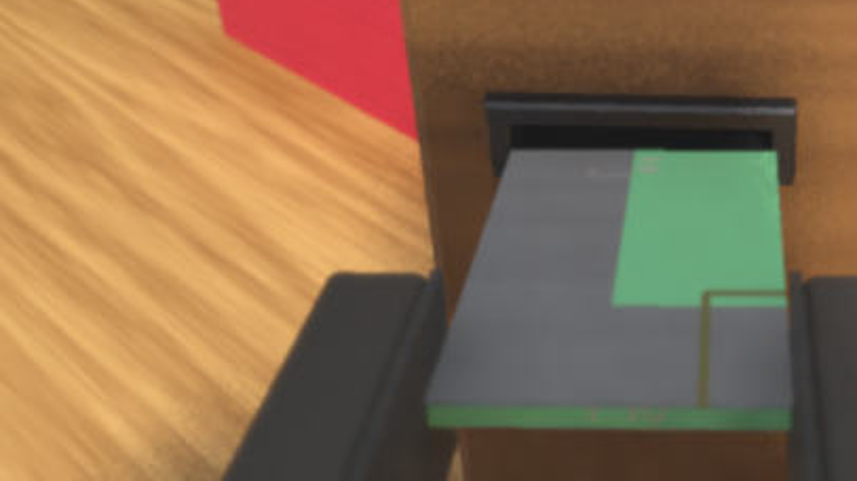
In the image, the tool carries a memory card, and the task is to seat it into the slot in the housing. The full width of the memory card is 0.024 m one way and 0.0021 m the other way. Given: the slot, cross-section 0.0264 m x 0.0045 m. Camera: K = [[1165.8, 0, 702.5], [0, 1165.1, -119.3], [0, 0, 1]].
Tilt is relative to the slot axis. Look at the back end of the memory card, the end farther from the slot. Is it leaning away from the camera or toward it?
Toward it
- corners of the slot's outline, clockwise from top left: (508,125), (771,131), (771,167), (511,161)
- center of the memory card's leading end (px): (643,160)
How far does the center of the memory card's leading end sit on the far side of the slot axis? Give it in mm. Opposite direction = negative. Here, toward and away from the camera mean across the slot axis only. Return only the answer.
-6
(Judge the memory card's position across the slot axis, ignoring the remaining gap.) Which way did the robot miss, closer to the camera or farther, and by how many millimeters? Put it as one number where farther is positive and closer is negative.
-6 mm
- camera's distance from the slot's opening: 12.0 cm
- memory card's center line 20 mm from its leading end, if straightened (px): (617,325)
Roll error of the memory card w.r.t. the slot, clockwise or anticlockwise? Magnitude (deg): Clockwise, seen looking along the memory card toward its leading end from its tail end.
0°
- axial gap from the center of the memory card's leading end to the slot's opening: 9 mm
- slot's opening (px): (639,146)
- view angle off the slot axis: 37°
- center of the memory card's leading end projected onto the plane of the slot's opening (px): (652,101)
